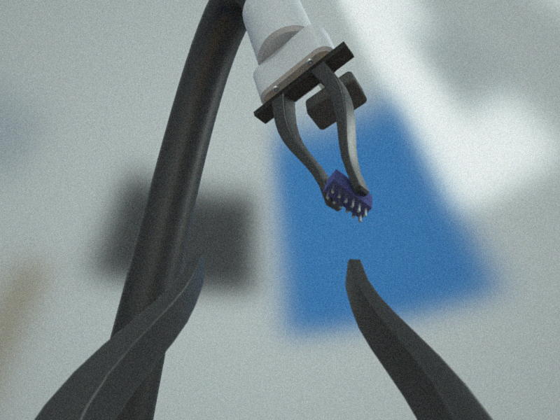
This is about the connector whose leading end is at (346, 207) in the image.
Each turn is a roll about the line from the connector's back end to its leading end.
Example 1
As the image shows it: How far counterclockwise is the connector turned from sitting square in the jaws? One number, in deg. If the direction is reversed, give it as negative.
+18.3
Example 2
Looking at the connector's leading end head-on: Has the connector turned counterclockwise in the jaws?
Yes
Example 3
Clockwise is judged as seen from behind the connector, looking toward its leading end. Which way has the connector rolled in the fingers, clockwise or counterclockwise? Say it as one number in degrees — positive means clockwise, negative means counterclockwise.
+18.3
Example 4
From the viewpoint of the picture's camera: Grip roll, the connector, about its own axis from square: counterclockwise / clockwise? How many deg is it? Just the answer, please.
Counterclockwise, 18.3°
